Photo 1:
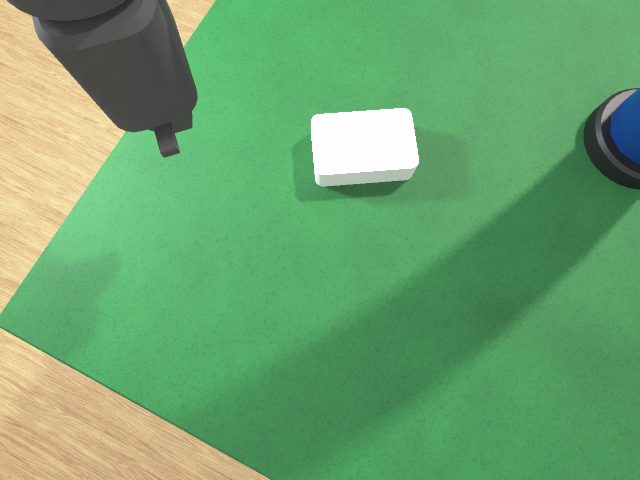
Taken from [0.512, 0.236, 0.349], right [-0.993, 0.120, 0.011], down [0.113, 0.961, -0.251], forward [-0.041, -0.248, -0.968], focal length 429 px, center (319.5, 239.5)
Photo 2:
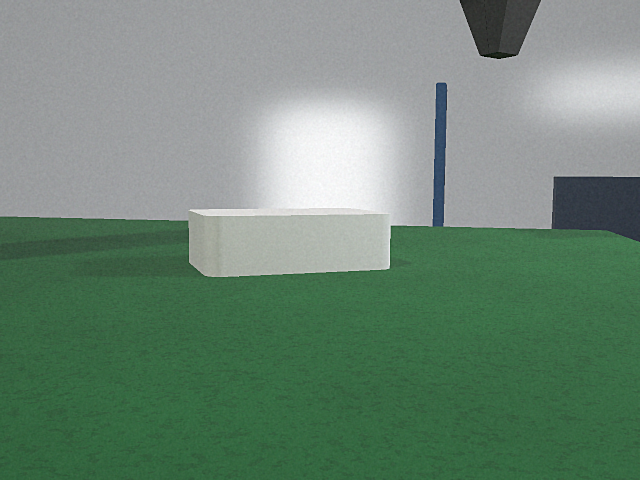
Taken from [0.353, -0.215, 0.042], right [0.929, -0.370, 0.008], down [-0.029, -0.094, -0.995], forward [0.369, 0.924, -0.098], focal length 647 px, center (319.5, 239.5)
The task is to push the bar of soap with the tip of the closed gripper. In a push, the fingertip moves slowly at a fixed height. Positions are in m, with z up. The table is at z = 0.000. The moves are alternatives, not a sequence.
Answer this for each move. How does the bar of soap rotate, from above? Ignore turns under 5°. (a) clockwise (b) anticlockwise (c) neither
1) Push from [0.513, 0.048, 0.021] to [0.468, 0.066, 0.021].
c
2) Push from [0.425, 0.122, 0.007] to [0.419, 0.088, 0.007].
b
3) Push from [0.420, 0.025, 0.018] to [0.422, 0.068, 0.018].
a
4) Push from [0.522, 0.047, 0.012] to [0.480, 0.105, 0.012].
b
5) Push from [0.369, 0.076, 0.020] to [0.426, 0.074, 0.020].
c
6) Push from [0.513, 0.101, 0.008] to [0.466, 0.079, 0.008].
c
